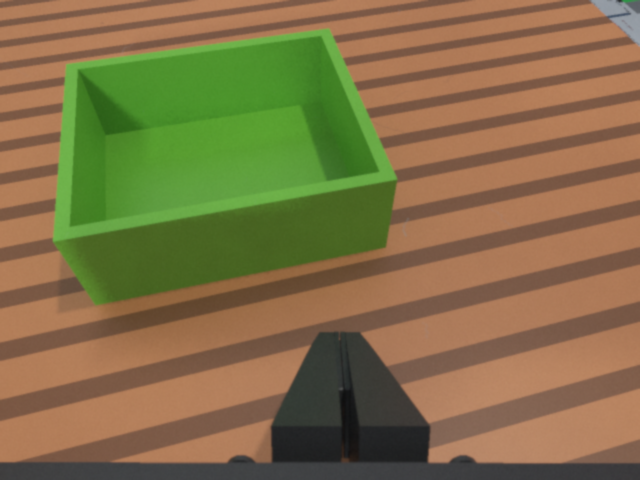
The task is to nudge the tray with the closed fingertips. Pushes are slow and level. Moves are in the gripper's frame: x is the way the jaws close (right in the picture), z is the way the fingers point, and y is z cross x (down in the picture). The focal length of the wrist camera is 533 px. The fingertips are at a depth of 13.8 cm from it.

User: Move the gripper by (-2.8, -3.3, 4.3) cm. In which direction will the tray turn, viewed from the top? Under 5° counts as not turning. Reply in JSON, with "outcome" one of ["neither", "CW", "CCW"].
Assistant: {"outcome": "neither"}
